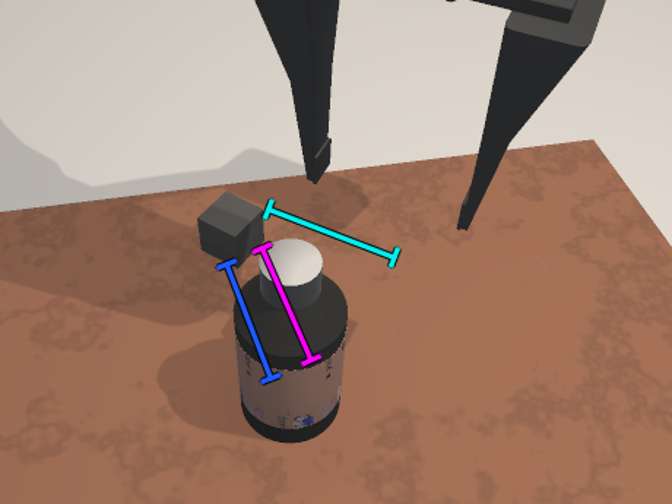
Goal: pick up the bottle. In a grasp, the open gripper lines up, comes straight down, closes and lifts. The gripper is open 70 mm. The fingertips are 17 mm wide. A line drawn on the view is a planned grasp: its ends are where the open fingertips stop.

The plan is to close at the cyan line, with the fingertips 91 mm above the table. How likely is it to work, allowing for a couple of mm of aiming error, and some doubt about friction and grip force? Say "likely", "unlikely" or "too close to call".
unlikely
